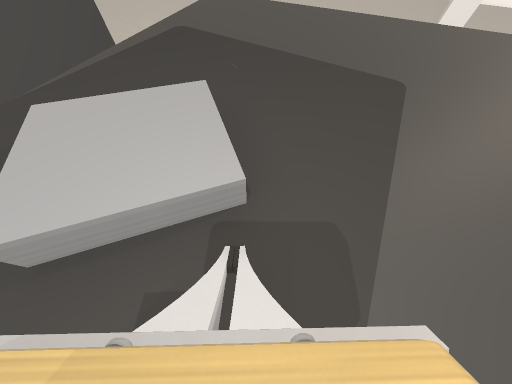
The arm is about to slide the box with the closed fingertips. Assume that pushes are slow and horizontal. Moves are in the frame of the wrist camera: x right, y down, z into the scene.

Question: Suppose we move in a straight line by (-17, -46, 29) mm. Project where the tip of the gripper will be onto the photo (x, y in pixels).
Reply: (213, 163)

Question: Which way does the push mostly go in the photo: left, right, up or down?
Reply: up

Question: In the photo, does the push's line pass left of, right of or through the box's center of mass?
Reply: Right of it

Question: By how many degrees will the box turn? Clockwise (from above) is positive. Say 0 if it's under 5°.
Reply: -15
